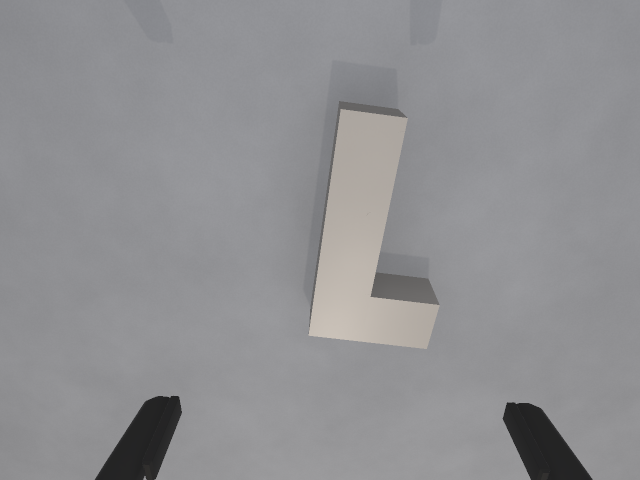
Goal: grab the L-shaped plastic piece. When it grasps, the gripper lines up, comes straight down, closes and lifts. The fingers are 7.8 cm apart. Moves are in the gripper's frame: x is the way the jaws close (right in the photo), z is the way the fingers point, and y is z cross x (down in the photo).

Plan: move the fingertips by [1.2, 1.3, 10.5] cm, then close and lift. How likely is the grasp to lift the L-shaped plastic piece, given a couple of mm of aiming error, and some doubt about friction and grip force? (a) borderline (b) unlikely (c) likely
c

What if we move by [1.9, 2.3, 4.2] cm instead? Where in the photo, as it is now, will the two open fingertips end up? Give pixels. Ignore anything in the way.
[280, 361] and [500, 364]

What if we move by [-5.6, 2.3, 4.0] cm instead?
[67, 359] and [288, 363]

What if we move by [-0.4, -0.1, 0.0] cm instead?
[165, 400] and [489, 406]

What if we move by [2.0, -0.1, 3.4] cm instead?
[277, 319] and [526, 323]

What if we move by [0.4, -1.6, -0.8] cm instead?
[179, 377] and [552, 384]
